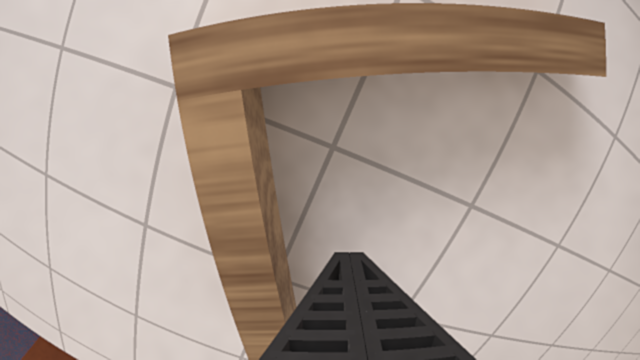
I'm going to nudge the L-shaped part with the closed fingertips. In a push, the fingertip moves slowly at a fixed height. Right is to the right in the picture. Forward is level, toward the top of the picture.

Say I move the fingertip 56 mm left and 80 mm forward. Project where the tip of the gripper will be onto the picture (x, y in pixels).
(173, 30)

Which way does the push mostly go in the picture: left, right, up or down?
up

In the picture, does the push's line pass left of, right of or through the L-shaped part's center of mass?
Left of it

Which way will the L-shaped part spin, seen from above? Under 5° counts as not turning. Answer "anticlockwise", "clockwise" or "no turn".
clockwise

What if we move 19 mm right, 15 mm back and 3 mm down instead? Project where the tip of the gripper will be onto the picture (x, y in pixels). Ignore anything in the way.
(395, 287)
